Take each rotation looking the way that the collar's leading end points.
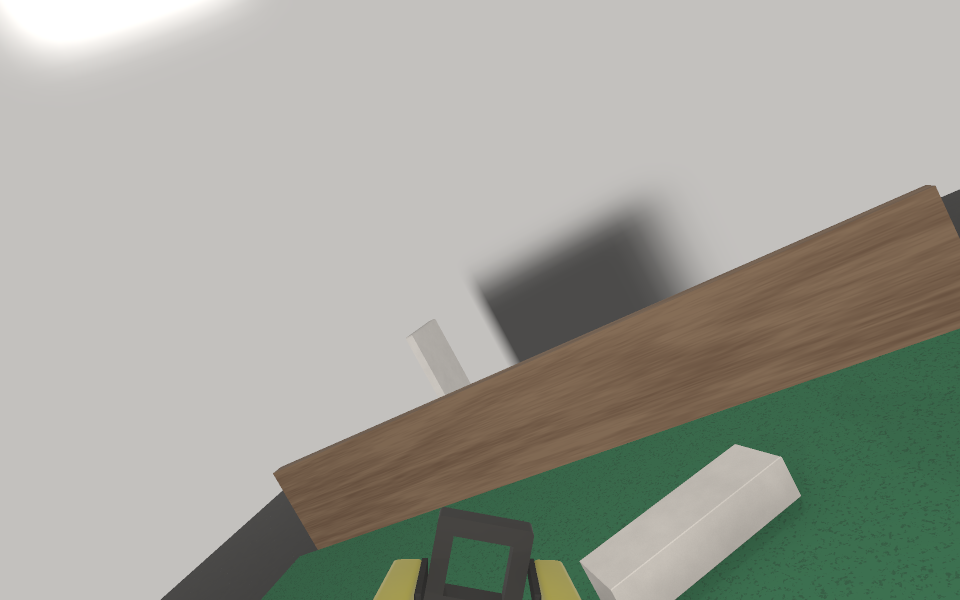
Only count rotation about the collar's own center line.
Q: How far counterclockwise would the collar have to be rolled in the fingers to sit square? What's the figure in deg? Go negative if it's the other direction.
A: 9.9
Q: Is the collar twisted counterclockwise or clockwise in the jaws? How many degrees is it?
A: clockwise, 9.9°
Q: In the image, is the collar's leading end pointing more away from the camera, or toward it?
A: away
